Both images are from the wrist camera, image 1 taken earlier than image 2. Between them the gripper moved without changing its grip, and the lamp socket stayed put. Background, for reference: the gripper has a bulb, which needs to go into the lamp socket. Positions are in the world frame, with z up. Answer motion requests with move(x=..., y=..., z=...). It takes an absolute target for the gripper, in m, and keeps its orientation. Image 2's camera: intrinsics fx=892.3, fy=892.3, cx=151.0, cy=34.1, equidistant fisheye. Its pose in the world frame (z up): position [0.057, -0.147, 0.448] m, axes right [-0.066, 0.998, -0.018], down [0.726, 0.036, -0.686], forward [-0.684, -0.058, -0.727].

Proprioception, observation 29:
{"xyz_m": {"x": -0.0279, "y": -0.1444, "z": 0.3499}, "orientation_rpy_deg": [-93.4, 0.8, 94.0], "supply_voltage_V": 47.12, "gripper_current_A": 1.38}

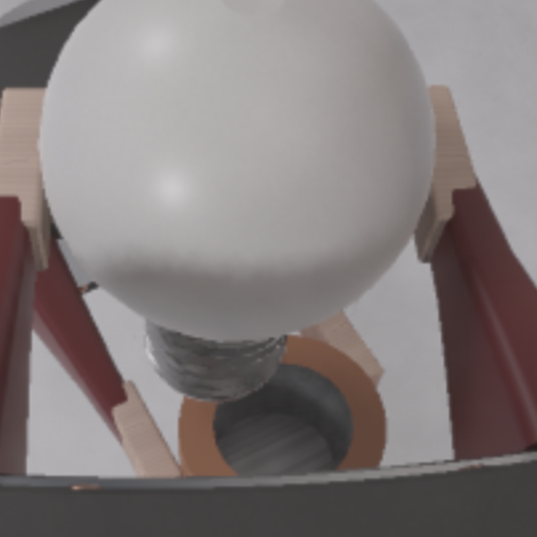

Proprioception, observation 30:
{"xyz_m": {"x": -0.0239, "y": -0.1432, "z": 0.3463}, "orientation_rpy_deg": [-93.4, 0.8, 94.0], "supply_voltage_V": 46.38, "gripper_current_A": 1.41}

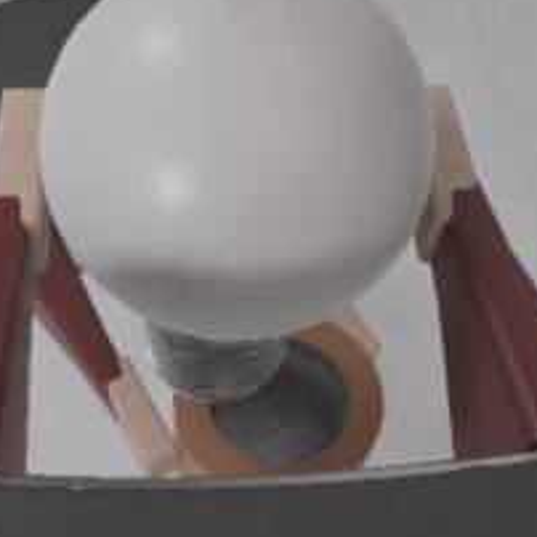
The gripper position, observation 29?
{"x": -0.0279, "y": -0.1444, "z": 0.3499}
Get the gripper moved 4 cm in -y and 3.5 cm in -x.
move(x=-0.0589, y=-0.1832, z=0.3463)
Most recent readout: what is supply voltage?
46.38 V
